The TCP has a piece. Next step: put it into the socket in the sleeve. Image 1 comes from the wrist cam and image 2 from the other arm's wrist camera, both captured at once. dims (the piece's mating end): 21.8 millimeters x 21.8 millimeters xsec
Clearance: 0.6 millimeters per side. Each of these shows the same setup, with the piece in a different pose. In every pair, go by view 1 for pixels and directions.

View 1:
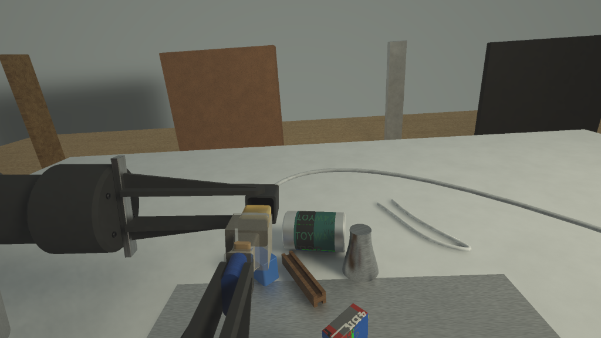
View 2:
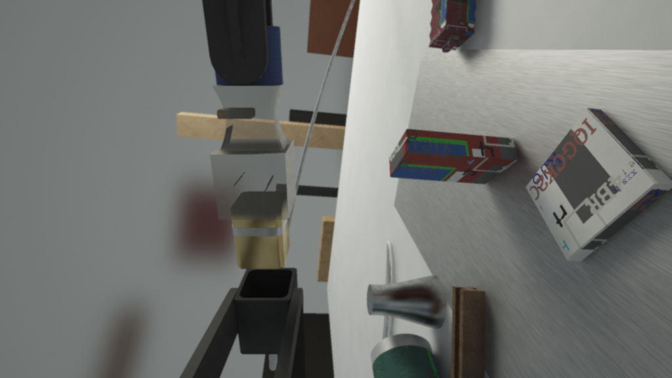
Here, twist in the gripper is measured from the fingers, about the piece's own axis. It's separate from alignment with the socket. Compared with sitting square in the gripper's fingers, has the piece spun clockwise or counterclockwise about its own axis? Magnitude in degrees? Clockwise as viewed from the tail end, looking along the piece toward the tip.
0°
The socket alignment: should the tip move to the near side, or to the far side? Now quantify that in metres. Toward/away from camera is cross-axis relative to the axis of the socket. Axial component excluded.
0.0000 m

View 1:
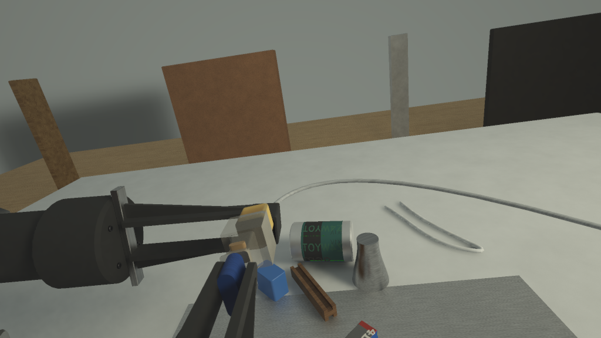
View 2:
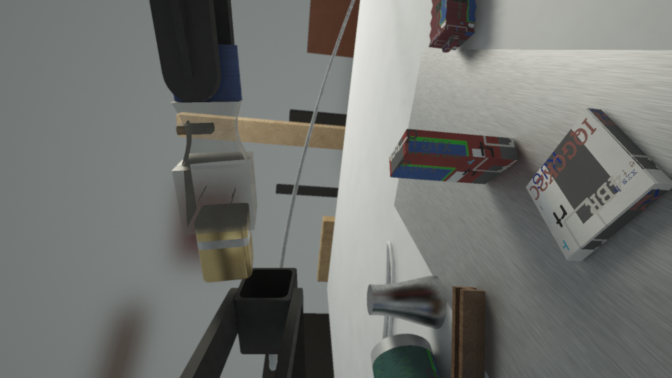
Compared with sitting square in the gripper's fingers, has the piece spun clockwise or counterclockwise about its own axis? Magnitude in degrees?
counterclockwise, 14°
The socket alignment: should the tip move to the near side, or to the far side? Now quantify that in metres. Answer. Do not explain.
far side, 0.0159 m

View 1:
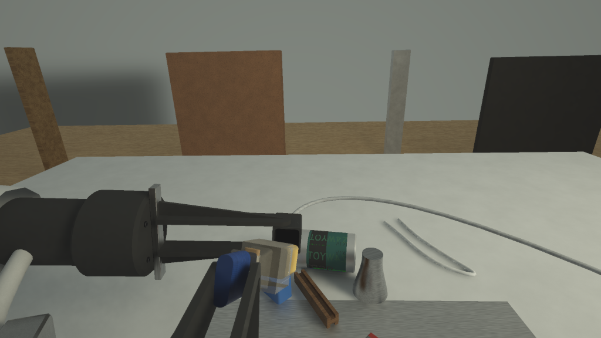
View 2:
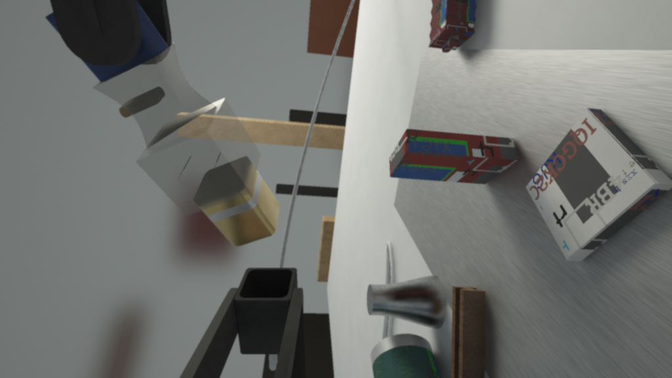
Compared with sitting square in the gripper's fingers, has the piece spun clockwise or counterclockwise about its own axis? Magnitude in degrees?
clockwise, 7°
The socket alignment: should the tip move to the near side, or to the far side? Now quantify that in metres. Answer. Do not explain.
far side, 0.0020 m
